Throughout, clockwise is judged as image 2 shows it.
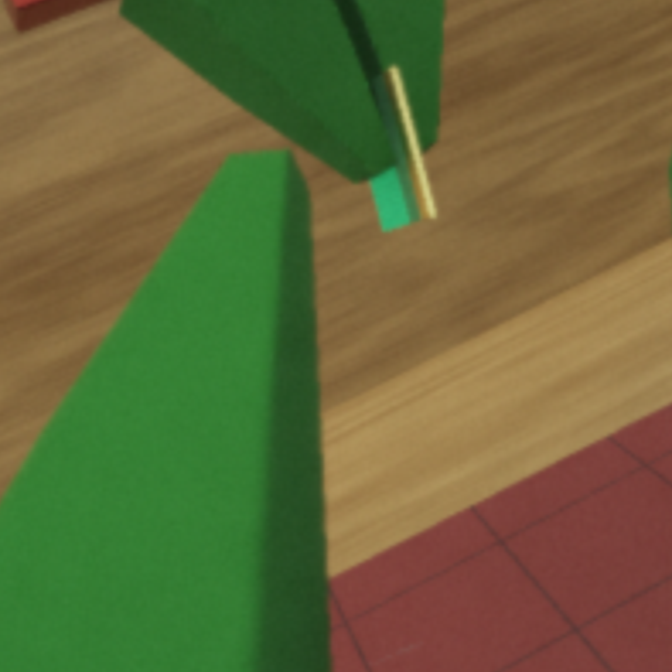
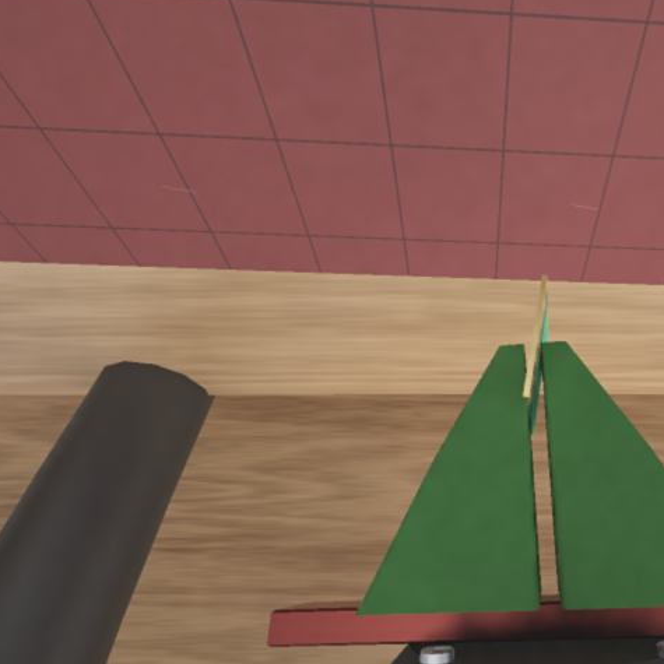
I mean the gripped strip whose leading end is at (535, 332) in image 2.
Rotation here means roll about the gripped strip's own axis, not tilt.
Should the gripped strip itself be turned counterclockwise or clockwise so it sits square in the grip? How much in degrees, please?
counterclockwise, 11°
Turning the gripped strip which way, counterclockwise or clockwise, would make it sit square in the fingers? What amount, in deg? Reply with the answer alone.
counterclockwise, 11°
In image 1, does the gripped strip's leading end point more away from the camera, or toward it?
toward
